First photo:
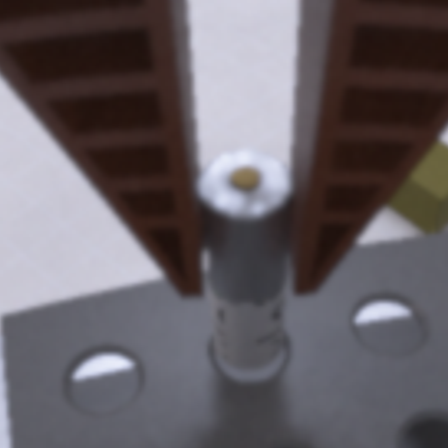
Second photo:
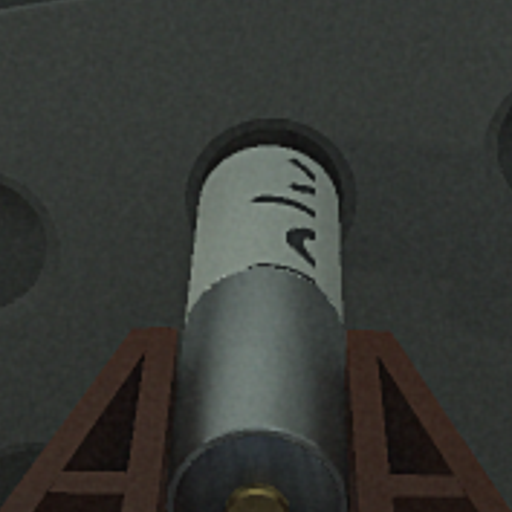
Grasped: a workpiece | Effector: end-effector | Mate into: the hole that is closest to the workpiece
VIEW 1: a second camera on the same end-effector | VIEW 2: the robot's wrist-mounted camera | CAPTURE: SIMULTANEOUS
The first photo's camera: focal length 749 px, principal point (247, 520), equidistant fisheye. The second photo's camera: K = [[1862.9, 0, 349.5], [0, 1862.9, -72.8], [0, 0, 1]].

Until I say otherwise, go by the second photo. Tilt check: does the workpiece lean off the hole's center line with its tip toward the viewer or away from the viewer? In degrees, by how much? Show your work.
Tip at (268, 207)
30 mm back along its center line: (262, 367)
If it were straight, that would be at (265, 336)
The difference has a component of 31.8 px away from the viewer
At about 10.62 px/mm, that's 31.8 / 10.62 = 3.0 mm
Its rear end leans asin(3.0 / 30) = 6° that way, so its tip points toward the viewer
So: toward, 6°

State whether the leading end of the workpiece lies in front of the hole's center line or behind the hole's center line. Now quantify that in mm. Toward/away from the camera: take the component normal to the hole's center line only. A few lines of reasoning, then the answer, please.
The second photo: tip at (268, 207), hole at (271, 199)
The first photo: tip at (248, 341), hole at (249, 348)
Let g be the gap along the axis, d the offset away from the second photo's camera, and s the offset to the right in the second photo
s ≈ -0.2 mm
In the second photo it looks 0.8 mm out along the axis: 0.36 g + 0.93 d = 0.8
In the first photo it looks 1.5 mm out along the axis: 0.57 g - 0.82 d + 0.03 s = 1.5
Solving: g = 2.5 mm, d = -0.1 mm
So: in front, 0.1 mm
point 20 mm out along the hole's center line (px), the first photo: (249, 289)
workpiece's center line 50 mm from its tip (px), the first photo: (245, 181)
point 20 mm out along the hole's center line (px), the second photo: (269, 278)
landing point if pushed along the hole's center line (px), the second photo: (269, 198)
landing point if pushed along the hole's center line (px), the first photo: (248, 348)
